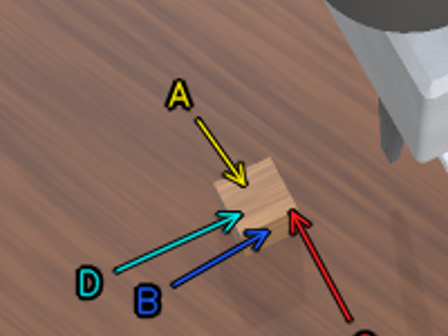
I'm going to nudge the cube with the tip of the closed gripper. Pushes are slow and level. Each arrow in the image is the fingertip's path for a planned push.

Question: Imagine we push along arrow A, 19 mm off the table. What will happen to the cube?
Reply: It slides along with almost no turn.

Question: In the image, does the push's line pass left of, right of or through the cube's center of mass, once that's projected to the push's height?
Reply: Through it

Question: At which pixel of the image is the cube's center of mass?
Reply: (257, 207)

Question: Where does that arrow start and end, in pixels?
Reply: From (198, 120) to (243, 183)
